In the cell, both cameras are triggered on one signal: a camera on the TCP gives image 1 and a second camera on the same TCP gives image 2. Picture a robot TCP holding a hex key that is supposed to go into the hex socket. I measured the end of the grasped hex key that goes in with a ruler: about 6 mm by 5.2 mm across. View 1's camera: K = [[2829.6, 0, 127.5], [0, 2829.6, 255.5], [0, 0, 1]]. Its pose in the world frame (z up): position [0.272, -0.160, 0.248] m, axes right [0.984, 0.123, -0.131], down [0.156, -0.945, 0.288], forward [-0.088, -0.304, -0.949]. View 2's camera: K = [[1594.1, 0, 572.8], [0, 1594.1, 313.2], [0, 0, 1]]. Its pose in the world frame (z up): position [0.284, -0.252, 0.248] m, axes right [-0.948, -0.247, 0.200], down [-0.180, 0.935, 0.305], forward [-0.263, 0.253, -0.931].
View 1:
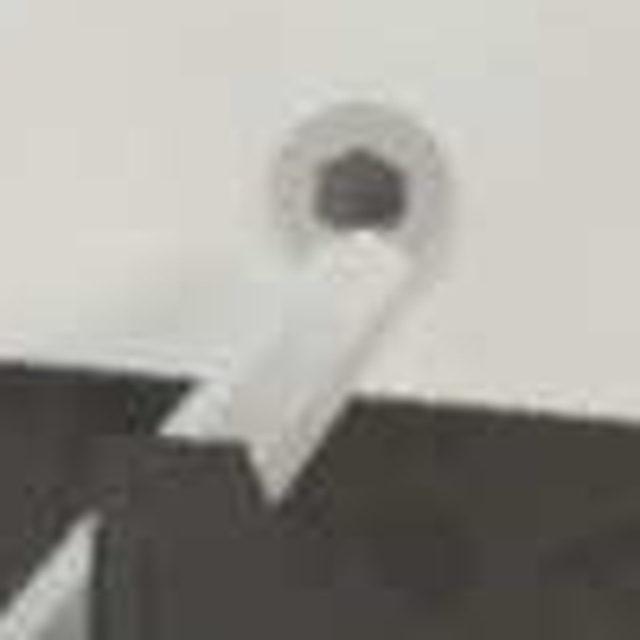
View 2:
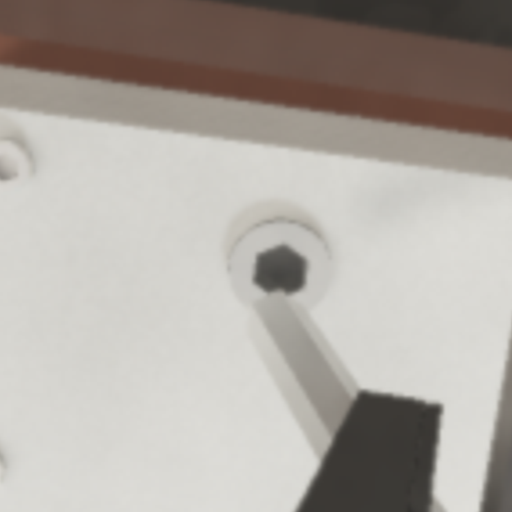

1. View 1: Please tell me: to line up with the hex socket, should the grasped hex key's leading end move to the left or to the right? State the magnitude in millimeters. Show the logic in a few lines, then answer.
Tip at (364, 278), hex socket at (360, 195)
Gap along the axis ≈ 16.2 mm
Pushed straight in, it lands at (378, 197)
Its miss has a component of 18.0 px to the right
Scale that way ≈ 16.85 px/mm
Offset = 18.0 / 16.85 = 1.1 mm
So: Left, 1.1 mm

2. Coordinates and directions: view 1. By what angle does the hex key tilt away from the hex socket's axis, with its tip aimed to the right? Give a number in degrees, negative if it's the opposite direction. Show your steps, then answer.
Tip at (364, 278)
20 mm back along its center line: (271, 397)
If it were straight, that would be at (342, 402)
The difference has a component of 70.3 px to the left
At about 21.11 px/mm, that's 70.3 / 21.11 = 3.3 mm
Its back end leans asin(3.3 / 20) = 9° that way, so its tip points to the right
So: 9

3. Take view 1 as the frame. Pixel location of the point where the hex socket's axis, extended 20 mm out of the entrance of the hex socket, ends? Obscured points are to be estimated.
(340, 296)

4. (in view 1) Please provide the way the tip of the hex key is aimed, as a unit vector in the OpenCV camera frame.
[0.30, -0.28, 0.91]

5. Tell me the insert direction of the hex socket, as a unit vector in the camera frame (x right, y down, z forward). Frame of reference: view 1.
[0.13, -0.29, 0.95]

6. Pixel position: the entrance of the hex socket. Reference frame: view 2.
(280, 271)

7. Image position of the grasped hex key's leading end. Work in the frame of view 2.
(274, 318)

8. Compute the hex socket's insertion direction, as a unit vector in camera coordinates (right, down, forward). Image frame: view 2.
[-0.20, -0.30, 0.93]

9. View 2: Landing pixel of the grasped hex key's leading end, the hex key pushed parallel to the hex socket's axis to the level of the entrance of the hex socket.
(270, 270)

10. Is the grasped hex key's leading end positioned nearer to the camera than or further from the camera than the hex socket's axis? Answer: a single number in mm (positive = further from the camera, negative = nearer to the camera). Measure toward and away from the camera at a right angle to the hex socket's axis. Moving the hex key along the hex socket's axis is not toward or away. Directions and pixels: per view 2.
-0.3

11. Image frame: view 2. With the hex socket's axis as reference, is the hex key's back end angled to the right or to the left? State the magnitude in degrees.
Right, 10°

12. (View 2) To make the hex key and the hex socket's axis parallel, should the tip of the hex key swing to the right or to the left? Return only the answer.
Right
